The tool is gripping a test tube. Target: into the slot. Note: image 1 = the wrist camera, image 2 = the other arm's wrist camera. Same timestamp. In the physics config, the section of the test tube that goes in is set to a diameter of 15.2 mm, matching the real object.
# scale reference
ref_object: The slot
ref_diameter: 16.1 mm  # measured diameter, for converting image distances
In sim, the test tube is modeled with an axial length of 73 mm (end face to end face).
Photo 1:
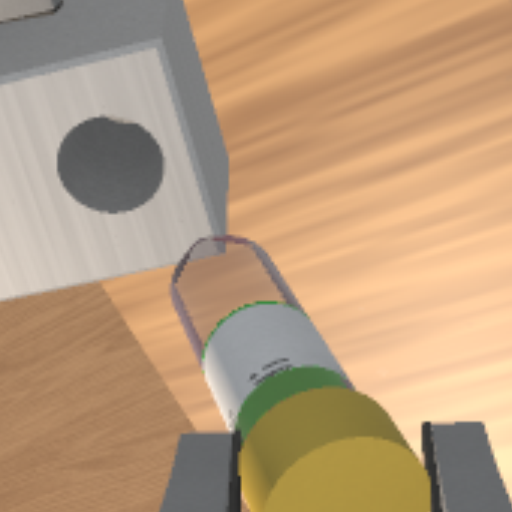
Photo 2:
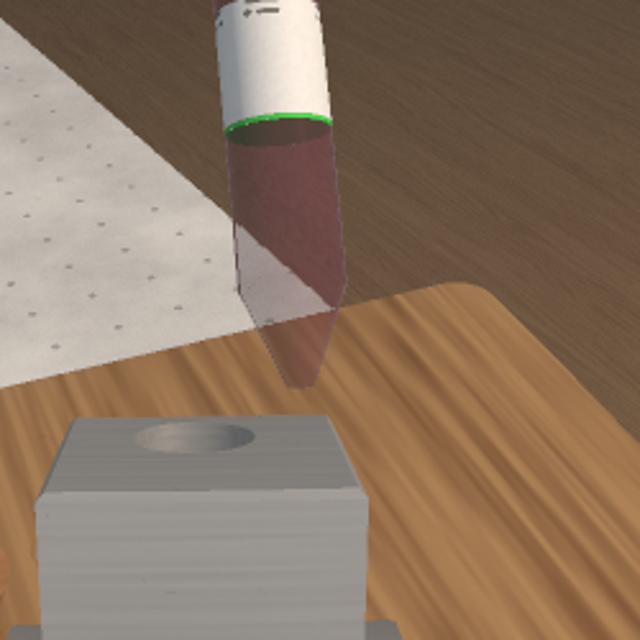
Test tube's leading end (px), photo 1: (204, 249)
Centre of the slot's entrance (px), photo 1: (110, 165)
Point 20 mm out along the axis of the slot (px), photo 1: (97, 231)
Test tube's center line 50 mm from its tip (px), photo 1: (290, 409)
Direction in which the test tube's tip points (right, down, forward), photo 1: [-0.25, -0.25, 0.94]
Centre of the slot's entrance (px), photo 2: (193, 436)
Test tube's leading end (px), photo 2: (300, 386)
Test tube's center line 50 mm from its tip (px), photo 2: (269, 39)
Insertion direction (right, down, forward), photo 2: [0.02, 0.99, 0.15]
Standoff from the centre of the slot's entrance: 4 mm
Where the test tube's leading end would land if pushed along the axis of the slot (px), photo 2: (300, 416)
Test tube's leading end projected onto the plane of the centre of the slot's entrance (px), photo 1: (205, 235)
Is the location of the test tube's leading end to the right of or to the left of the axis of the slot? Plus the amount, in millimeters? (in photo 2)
Right, 14 mm
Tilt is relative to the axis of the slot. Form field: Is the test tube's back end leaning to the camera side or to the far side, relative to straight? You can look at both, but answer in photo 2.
The back end leans 15° to the far side.
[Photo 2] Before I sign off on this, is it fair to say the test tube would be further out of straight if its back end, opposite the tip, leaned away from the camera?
Yes
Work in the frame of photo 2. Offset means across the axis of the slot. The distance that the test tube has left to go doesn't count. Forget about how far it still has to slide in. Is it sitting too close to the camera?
No
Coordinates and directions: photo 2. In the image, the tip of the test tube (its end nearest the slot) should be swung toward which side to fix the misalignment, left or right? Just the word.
left
